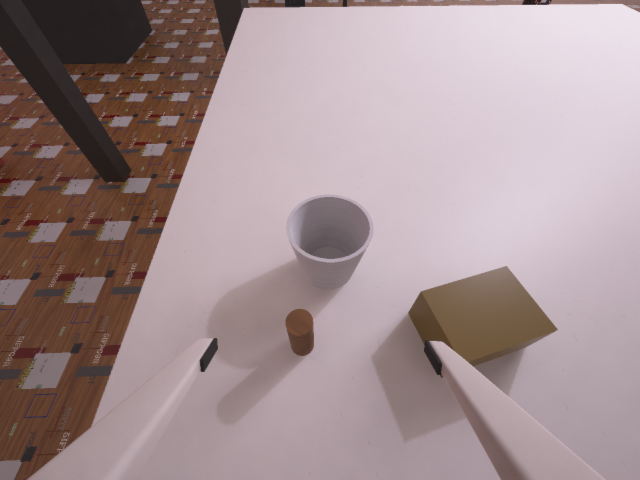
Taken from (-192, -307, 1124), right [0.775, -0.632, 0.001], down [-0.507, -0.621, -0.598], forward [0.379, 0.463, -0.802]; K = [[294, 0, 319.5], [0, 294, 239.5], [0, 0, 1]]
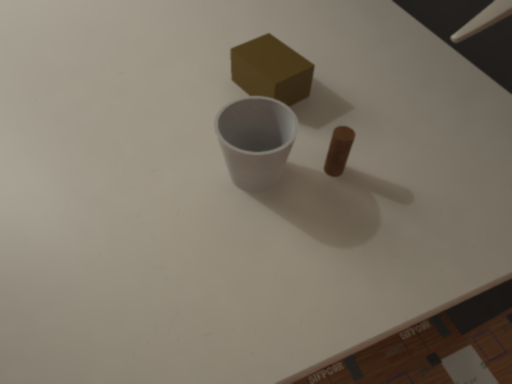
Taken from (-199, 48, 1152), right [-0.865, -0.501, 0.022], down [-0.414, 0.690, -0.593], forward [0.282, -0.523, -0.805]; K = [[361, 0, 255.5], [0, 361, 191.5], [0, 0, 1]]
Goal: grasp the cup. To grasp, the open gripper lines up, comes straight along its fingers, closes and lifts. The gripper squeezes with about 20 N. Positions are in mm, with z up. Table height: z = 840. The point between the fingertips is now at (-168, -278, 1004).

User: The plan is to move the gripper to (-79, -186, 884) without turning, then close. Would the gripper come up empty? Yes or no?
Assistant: No
